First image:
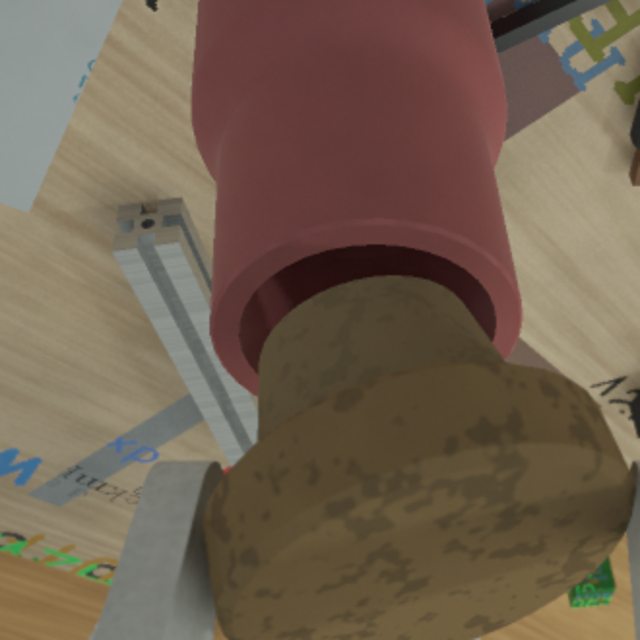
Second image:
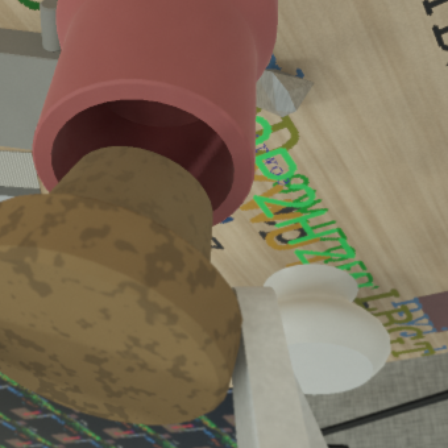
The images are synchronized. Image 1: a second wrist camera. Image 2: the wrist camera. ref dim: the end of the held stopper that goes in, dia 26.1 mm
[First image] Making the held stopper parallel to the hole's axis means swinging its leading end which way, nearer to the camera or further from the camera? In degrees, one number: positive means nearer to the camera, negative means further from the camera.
-1
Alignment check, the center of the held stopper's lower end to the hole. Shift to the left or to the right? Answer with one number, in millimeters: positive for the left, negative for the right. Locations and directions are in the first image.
0
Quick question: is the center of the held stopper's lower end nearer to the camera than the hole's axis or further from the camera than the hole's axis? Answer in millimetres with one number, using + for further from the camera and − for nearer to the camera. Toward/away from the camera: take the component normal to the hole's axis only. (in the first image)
-2
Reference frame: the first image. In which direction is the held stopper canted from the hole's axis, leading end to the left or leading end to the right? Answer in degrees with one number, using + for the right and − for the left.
-10
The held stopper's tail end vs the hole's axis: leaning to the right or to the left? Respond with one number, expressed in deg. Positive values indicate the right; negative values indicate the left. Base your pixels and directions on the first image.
+10
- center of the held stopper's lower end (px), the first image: [367, 351]
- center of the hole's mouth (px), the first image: [370, 336]
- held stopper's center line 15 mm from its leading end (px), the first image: [408, 477]
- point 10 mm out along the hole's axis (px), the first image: [376, 415]
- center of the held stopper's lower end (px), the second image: [139, 203]
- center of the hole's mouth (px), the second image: [141, 171]
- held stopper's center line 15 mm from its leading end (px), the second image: [105, 285]
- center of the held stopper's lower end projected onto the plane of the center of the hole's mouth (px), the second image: [143, 183]
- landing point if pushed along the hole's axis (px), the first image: [365, 321]
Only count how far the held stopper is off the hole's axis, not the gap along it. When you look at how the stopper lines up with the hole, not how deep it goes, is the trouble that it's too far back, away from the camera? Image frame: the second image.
Yes
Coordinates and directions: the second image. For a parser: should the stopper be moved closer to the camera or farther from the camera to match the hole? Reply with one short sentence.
It should be moved closer to the camera.
